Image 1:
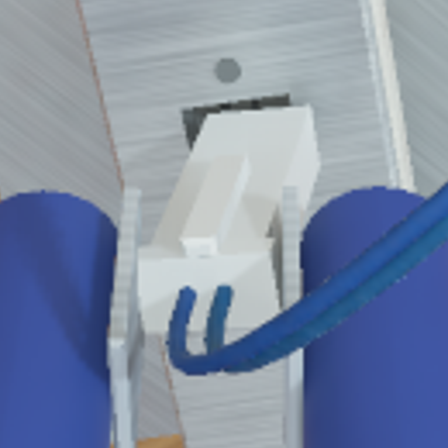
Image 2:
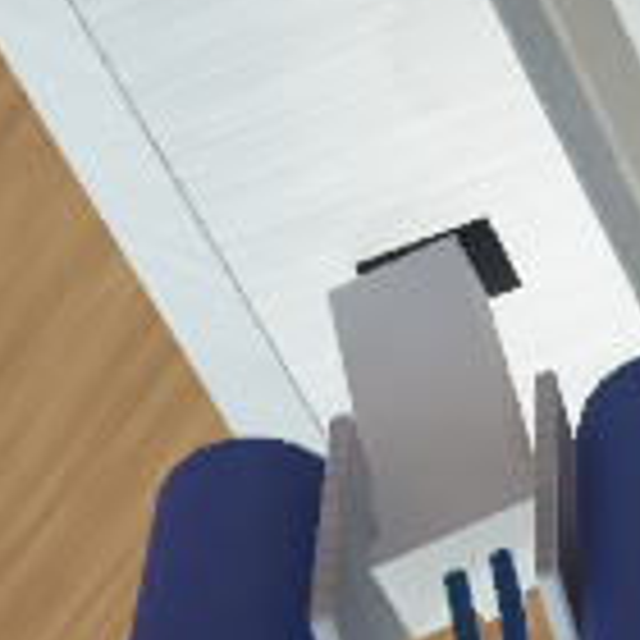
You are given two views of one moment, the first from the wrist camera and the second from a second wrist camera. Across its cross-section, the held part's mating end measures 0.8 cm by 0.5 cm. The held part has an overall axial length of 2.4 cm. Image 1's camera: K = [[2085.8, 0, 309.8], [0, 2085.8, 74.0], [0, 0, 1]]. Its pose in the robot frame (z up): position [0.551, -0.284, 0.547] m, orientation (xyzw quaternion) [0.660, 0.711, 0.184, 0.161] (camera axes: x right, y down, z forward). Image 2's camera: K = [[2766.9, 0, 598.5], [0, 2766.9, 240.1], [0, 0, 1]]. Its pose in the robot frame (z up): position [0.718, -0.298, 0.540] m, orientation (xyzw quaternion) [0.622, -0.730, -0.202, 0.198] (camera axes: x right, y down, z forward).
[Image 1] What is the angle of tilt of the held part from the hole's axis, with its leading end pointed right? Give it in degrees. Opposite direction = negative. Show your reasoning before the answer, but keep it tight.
Leading end at [264, 137]
20 mm back along its center line: [217, 263]
If it were straight, that would be at [263, 284]
The difference has a component of 46.1 px left
At about 14.67 px/mm, that's 46.1 / 14.67 = 3.1 mm
Its back end leans asin(3.1 / 20) = 9° that way, so its leading end points right
Final answer: 9
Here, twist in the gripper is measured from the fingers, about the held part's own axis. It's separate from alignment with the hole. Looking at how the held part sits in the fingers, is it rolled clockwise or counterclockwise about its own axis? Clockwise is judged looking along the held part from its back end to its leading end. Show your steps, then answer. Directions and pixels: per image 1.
Across its leading end, its midline runs from [214, 141] to [315, 133]
Square in the fingers, that would run from [213, 134] to [316, 140]
So it's rolled about 8° counterclockwise
Final answer: Counterclockwise
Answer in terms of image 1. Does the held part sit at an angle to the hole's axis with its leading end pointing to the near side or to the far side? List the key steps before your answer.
Leading end at [264, 137]
20 mm back along its center line: [217, 263]
If it were straight, that would be at [263, 284]
The difference has a component of 17.7 px to the near side
At about 12.25 px/mm, that's 17.7 / 12.25 = 1.4 mm
Its back end leans asin(1.4 / 20) = 4° that way, so its leading end points to the far side
Final answer: Far side
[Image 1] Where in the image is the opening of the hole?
[240, 131]
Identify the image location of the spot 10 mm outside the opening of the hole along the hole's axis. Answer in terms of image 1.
[238, 199]
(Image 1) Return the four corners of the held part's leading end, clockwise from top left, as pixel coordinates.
[208, 112], [310, 103], [320, 162], [219, 170]
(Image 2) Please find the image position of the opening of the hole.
[438, 275]
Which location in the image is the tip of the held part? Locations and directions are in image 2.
[407, 290]
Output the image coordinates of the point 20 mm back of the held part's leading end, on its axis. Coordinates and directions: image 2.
[464, 514]
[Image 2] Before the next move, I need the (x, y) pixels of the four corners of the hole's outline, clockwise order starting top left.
[352, 264], [487, 214], [524, 287], [391, 335]
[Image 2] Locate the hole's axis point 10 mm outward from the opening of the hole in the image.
[436, 377]
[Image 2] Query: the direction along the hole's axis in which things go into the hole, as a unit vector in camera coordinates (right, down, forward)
[-0.04, -0.54, 0.84]
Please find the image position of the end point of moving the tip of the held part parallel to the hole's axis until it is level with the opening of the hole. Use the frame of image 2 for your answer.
[407, 282]
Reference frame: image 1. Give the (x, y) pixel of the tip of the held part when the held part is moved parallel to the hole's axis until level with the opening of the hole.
[264, 131]
